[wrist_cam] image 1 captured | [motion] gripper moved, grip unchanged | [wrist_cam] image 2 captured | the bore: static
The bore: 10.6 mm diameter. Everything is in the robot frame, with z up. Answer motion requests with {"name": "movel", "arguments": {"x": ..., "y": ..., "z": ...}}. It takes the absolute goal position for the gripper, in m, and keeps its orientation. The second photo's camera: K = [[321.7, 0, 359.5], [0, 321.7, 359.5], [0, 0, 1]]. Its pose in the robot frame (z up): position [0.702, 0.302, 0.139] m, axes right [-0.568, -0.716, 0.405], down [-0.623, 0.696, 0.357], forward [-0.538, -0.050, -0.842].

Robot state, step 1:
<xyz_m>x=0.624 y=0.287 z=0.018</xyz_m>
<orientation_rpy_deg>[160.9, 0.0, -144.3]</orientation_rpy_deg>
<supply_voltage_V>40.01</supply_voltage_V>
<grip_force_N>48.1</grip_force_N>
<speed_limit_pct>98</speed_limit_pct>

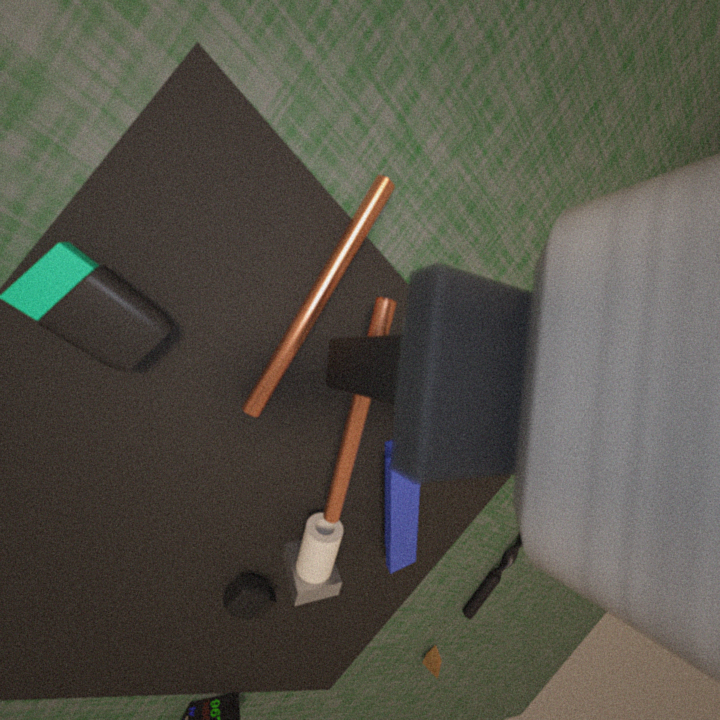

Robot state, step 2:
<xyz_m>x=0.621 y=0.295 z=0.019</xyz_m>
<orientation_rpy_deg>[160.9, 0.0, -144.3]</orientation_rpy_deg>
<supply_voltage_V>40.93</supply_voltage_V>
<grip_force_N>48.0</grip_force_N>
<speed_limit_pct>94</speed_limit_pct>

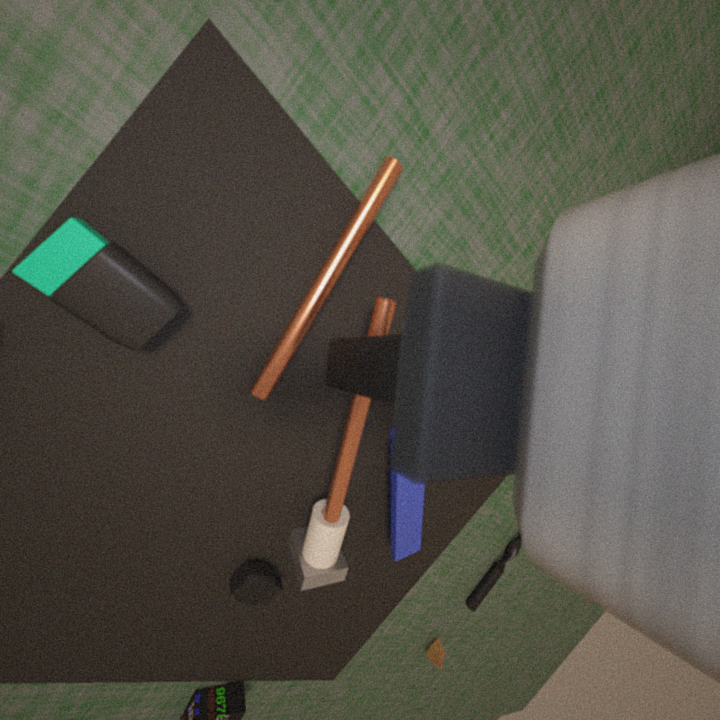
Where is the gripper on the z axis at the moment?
0.019
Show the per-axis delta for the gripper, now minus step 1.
x=-0.003 y=0.008 z=0.001
